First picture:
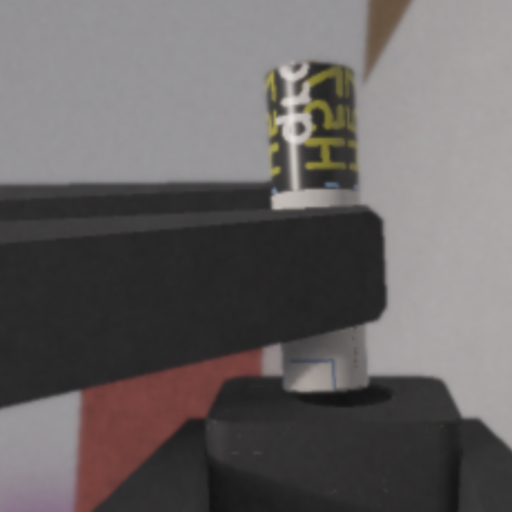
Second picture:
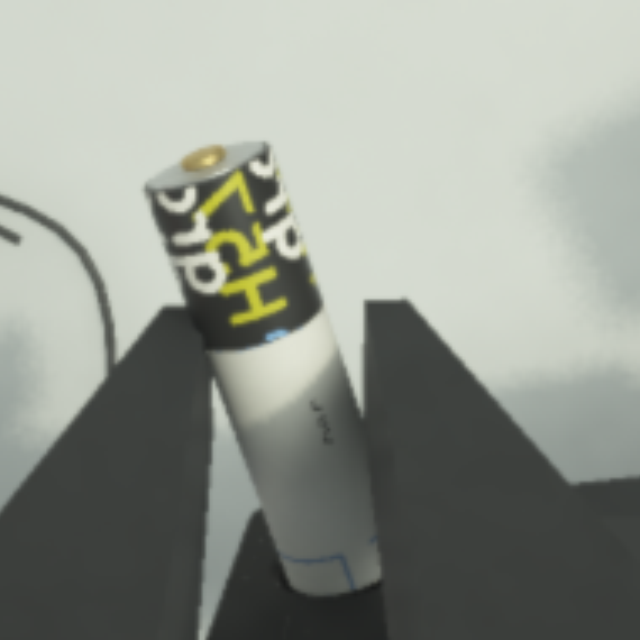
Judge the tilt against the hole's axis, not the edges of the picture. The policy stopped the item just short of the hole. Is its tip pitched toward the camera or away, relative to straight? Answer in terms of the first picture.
Its tip is pitched toward the camera.
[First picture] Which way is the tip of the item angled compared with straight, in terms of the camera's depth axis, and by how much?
Toward the camera, 9°
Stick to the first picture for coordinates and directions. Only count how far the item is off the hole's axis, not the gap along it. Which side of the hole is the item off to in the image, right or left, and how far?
Left, 3 mm
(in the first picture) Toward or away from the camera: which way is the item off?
Toward the camera
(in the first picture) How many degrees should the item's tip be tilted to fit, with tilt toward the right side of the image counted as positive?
-3°
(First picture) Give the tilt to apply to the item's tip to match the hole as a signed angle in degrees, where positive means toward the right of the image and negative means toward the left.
-3°
